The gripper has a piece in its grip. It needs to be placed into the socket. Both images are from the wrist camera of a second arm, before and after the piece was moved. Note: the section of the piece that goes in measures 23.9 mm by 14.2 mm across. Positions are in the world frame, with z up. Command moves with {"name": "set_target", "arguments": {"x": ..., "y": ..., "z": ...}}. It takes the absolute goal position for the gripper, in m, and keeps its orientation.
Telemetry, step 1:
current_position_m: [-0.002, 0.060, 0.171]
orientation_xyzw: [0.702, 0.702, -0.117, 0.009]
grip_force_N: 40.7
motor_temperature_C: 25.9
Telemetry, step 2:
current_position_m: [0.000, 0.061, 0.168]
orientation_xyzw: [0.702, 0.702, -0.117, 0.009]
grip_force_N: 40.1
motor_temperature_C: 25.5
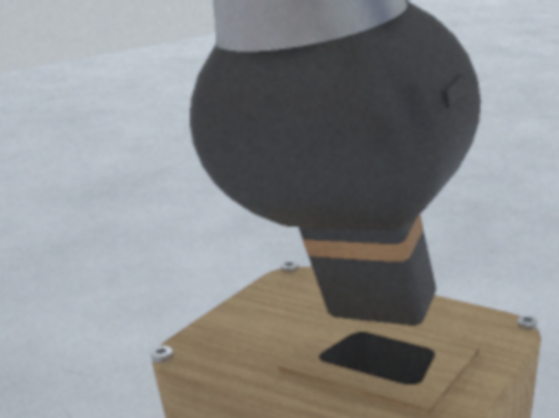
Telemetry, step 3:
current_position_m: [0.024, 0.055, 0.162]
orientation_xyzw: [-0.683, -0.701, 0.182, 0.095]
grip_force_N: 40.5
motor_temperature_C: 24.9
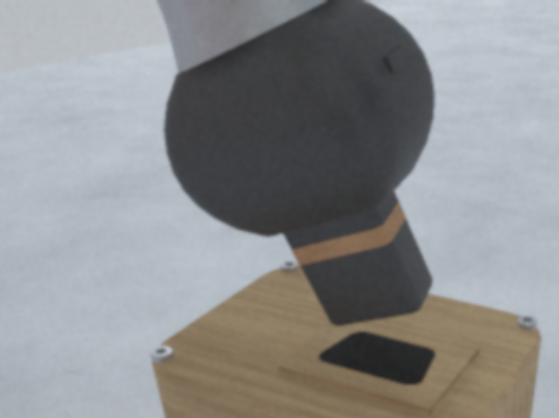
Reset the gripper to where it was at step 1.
{"name": "set_target", "arguments": {"x": -0.002, "y": 0.060, "z": 0.171}}
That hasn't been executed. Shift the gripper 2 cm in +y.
{"name": "set_target", "arguments": {"x": 0.024, "y": 0.075, "z": 0.162}}
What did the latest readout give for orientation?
[-0.683, -0.701, 0.182, 0.095]
